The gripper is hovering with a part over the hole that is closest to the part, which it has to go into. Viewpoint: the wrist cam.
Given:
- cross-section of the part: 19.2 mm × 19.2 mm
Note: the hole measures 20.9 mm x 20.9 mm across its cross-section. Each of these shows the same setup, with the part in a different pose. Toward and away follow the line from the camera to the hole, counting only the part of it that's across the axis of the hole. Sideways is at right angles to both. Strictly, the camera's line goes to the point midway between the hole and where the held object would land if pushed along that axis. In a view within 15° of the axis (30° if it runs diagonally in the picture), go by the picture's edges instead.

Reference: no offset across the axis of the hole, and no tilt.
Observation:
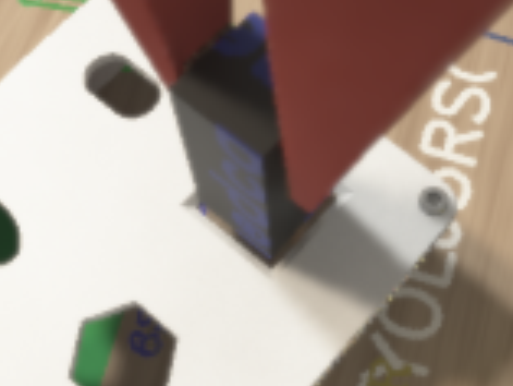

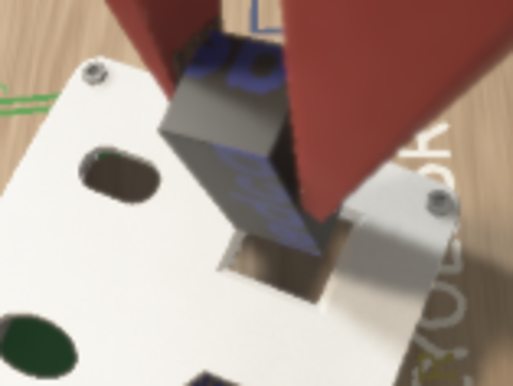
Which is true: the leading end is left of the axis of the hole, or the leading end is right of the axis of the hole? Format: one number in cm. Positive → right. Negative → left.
+0.12

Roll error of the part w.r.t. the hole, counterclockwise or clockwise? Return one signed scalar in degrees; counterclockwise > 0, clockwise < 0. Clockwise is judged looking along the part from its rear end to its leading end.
+1

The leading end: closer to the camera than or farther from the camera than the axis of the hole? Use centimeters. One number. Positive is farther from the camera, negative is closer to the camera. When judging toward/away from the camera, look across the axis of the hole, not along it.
+0.34
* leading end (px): [296, 199]

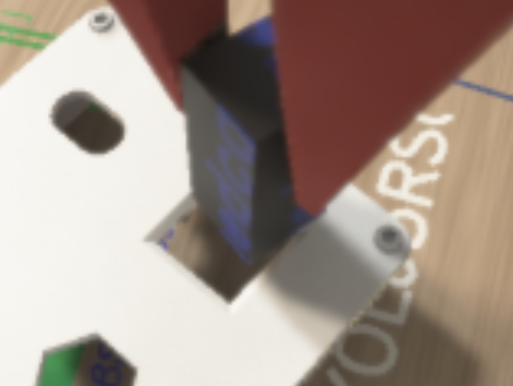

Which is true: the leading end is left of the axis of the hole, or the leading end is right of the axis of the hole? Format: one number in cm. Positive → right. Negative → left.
+0.68

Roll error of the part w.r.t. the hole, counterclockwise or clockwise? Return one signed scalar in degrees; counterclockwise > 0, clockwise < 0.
-11

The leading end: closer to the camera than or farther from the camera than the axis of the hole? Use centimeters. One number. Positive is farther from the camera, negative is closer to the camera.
+0.27
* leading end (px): [258, 203]

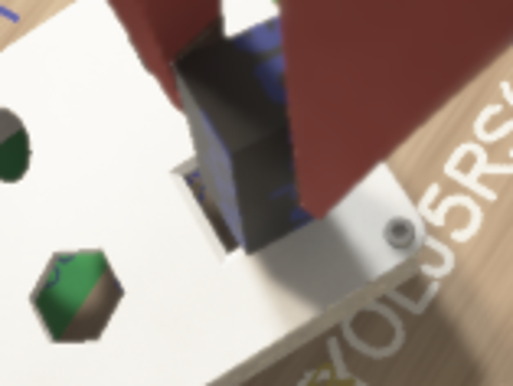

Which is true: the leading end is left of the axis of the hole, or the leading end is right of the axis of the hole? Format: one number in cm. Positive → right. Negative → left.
+0.27

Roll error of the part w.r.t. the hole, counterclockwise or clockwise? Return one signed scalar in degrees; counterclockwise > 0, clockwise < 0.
0

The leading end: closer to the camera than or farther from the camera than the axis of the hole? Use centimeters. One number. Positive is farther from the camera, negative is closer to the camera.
-0.59
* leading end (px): [266, 195]

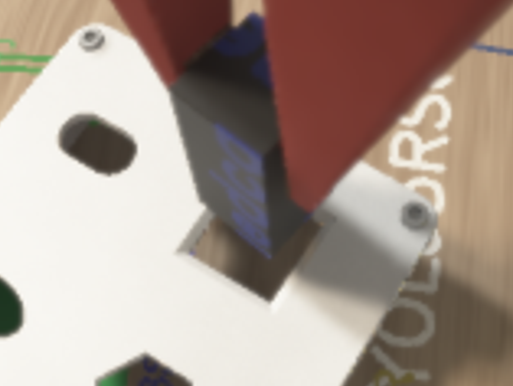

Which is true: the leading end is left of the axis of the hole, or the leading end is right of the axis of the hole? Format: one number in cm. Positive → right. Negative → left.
+0.31

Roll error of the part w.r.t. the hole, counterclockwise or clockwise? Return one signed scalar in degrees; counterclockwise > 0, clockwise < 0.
-8

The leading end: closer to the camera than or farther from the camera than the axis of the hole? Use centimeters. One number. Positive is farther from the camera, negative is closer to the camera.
+0.45
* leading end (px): [266, 195]

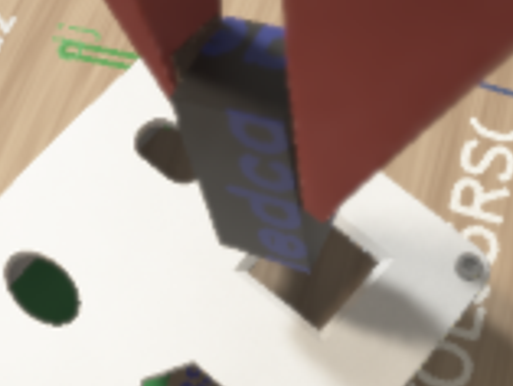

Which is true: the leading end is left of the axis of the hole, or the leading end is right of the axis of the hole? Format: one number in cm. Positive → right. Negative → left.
-0.63

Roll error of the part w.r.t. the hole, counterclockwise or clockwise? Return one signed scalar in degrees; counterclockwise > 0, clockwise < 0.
+18

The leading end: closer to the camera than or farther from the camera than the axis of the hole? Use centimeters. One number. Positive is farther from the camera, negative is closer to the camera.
+0.32
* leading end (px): [283, 219]

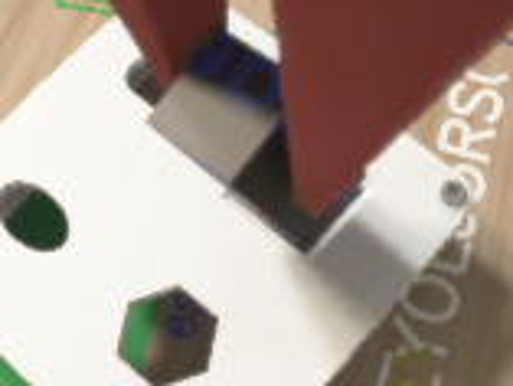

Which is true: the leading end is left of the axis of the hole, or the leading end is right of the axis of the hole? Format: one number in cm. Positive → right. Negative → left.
+0.05

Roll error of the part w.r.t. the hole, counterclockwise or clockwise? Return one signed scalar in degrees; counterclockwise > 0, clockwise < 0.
0

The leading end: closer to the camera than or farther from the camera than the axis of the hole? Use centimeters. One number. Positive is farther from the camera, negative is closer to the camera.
-0.56
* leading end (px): [302, 187]

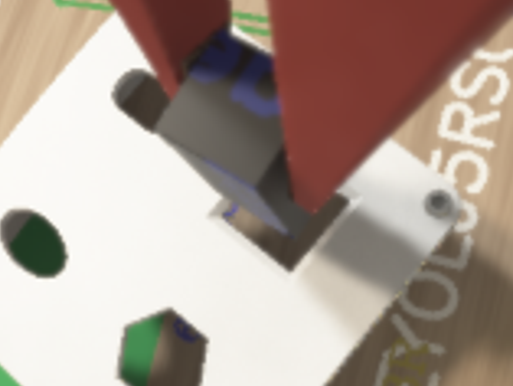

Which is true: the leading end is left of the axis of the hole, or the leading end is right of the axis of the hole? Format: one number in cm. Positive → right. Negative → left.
+0.27

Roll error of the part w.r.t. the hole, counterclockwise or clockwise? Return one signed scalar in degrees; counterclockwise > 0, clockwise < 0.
+7

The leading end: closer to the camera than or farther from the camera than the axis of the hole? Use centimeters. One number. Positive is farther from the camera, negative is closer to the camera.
+0.12
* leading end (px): [281, 176]
